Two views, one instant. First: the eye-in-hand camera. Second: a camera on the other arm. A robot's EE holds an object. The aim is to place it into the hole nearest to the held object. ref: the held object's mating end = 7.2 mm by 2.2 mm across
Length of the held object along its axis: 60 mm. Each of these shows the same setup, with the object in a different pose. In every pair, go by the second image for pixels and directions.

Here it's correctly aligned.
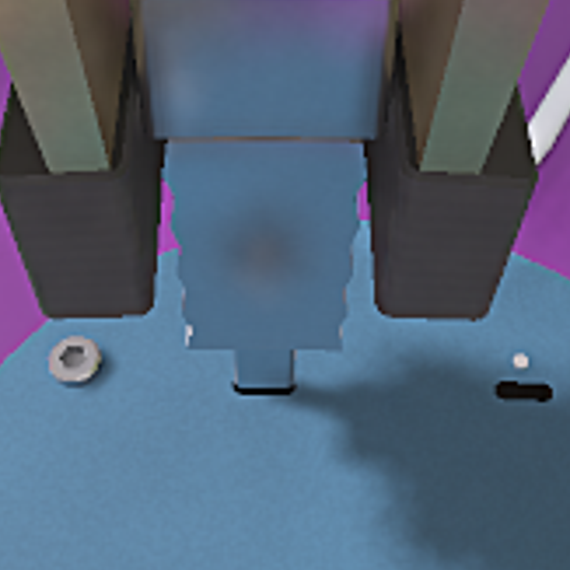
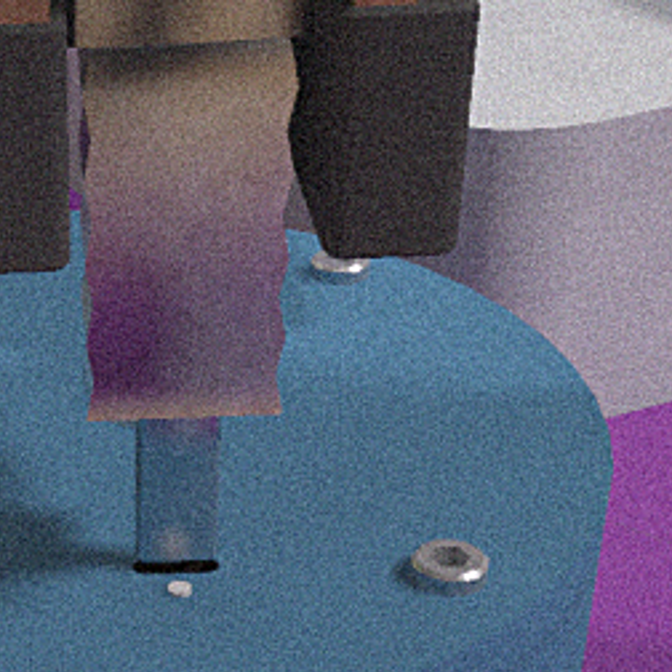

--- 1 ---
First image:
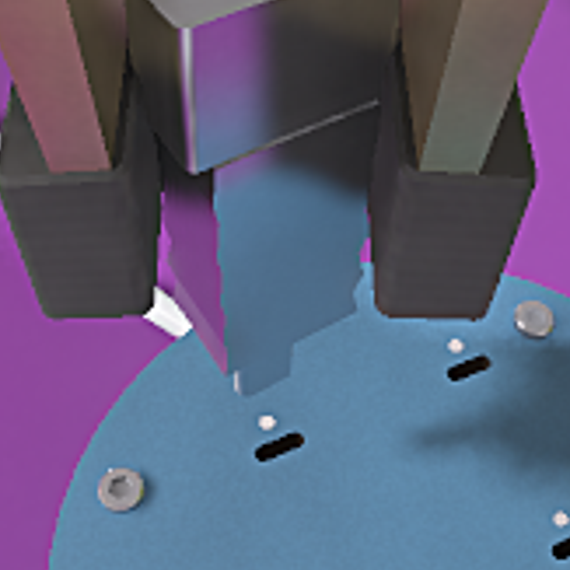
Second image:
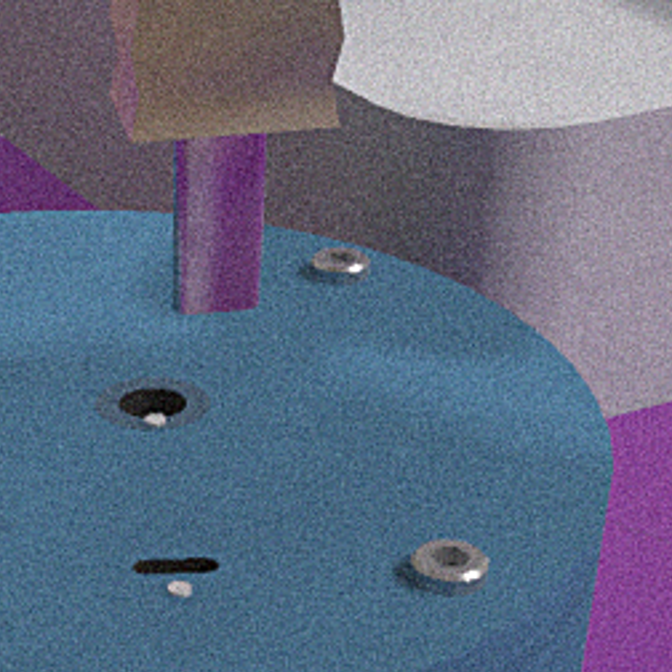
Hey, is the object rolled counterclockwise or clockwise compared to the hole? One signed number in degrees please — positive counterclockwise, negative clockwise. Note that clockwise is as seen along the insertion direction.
5
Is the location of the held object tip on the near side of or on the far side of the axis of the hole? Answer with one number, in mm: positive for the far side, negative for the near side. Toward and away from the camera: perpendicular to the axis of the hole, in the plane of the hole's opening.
2
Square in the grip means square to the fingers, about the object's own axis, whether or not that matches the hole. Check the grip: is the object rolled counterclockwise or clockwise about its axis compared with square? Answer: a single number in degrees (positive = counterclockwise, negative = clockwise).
31
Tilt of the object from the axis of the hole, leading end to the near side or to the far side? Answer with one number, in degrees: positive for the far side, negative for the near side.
0
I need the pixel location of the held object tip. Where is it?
(215, 306)
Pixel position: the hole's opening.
(175, 566)
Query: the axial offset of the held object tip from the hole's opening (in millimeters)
24 mm
